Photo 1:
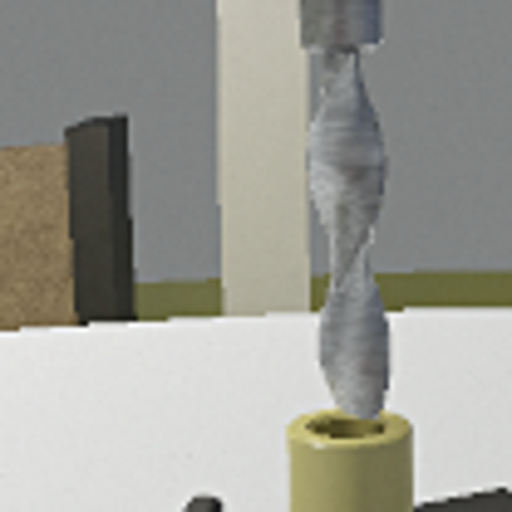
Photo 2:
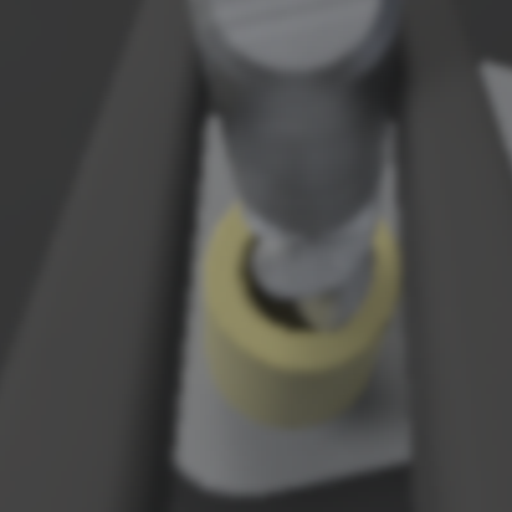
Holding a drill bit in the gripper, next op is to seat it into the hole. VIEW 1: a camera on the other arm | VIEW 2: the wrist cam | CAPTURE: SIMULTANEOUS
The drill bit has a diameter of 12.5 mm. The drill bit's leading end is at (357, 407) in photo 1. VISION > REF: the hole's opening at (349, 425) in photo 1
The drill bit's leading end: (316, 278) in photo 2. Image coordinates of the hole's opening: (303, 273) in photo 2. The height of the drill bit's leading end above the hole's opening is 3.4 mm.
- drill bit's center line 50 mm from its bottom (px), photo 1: (343, 111)
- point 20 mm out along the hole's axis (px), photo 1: (348, 310)
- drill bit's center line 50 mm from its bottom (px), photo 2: (309, 185)
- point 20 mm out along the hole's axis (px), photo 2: (311, 228)
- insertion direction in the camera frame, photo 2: [-0.04, 0.32, 0.95]
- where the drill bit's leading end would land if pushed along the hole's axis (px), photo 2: (314, 284)
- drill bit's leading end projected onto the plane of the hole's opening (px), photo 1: (357, 426)
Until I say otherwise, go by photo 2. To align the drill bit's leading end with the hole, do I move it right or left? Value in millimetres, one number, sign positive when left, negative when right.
1.2
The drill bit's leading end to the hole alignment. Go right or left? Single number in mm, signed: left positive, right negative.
1.2
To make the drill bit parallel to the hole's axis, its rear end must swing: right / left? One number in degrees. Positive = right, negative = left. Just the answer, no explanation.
3.3
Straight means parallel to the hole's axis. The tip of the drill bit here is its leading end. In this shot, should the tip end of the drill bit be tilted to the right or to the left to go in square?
It should be tilted to the left.
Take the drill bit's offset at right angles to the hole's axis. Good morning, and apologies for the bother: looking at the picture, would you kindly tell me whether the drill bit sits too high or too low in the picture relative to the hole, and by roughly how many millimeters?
Too low, by 1.3 mm
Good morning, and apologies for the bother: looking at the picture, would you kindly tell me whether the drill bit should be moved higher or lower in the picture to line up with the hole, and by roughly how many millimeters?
Higher, by 1.3 mm
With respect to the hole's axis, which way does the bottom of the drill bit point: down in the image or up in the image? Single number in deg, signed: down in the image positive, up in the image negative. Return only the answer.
-3.7
